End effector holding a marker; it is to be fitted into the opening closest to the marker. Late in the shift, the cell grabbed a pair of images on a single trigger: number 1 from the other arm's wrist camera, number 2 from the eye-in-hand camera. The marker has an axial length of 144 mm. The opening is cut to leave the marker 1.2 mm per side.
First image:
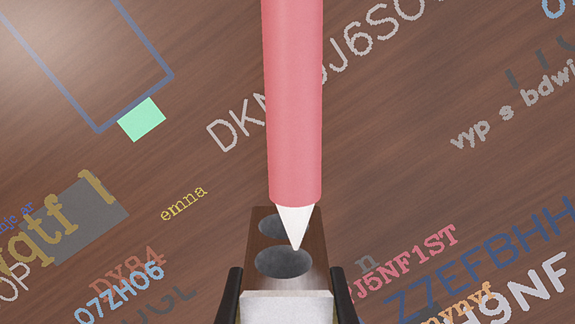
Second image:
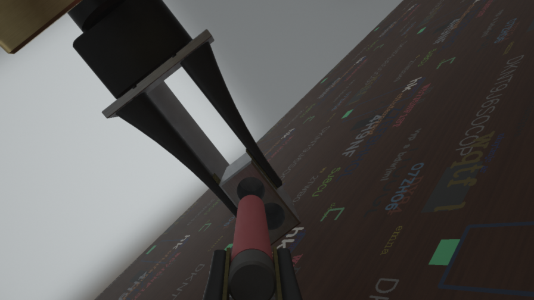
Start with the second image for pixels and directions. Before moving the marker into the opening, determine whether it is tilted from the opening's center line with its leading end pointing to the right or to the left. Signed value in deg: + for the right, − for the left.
0

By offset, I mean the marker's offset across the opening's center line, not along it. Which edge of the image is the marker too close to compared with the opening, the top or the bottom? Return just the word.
bottom

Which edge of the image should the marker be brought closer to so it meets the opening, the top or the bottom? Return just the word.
top

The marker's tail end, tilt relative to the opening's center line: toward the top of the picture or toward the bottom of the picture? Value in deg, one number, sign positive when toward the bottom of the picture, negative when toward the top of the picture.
-1

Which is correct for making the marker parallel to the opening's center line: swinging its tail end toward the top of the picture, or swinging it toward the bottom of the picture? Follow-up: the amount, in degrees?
1 degree down

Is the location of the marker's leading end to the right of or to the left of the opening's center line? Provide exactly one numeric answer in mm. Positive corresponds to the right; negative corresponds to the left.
0.1
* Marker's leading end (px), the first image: [295, 249]
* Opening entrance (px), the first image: [283, 260]
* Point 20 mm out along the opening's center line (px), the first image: [283, 208]
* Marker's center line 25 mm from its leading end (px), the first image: [294, 184]
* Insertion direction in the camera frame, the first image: [0.00, 0.92, 0.39]
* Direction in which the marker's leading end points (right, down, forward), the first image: [0.02, 0.92, 0.40]
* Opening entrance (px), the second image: [250, 190]
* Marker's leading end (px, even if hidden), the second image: [251, 201]
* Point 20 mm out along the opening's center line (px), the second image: [250, 196]
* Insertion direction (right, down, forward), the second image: [-0.03, -0.10, 0.99]
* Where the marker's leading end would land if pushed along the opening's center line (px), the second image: [251, 200]
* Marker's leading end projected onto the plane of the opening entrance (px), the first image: [295, 251]
